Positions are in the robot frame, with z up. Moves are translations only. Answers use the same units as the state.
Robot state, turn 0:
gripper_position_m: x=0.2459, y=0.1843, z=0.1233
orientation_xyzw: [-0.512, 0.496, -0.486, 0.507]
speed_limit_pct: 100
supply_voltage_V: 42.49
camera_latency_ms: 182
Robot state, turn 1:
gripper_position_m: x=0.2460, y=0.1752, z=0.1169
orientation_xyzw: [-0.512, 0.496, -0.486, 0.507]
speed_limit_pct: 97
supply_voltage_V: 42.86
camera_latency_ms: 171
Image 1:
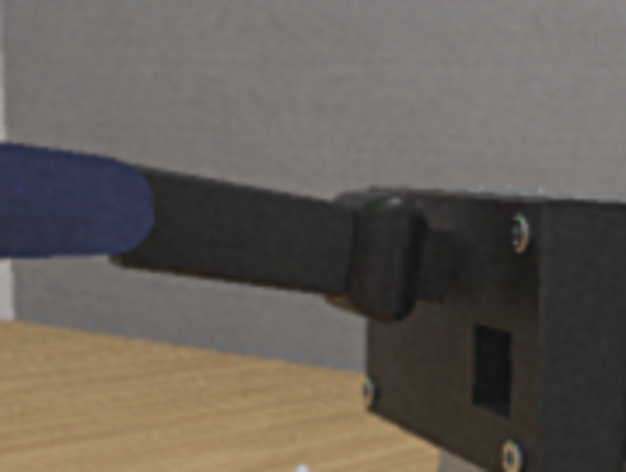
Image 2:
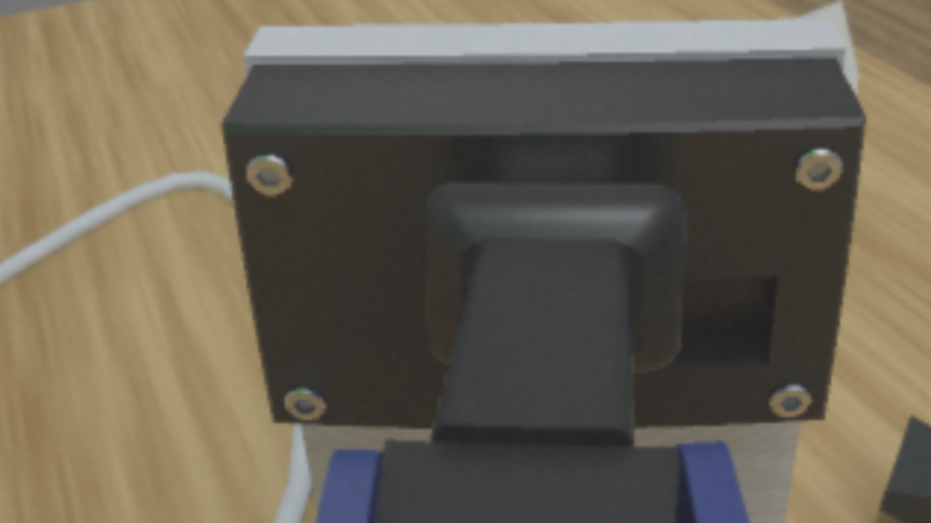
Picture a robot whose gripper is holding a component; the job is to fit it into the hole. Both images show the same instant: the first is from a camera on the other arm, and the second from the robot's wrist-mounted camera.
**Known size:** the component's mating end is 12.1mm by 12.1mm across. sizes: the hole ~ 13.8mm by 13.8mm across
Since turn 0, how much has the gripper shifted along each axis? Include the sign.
x=0.0001, y=-0.0091, z=-0.0064
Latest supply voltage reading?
42.86 V
